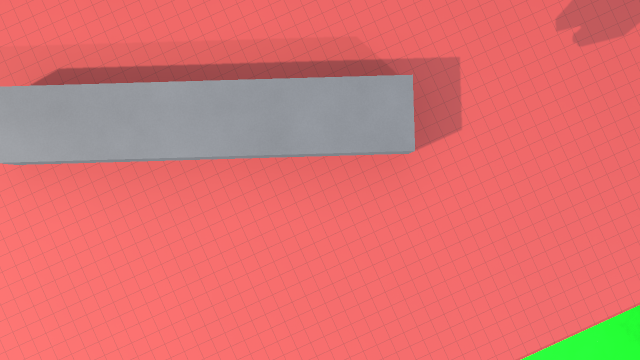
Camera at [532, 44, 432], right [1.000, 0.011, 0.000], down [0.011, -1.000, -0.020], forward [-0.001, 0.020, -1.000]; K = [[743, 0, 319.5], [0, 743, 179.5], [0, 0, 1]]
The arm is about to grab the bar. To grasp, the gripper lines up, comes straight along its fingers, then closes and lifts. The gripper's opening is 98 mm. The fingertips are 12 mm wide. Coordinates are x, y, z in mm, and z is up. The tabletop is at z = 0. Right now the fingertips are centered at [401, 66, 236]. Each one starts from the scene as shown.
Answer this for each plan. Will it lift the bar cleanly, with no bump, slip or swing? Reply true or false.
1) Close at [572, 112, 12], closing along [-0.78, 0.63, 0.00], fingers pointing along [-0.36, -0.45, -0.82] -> false
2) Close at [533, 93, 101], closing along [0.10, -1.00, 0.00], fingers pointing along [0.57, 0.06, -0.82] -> false
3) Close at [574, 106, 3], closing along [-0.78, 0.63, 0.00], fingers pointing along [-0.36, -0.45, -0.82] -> false
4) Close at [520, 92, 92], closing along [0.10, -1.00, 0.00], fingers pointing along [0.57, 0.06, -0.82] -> false
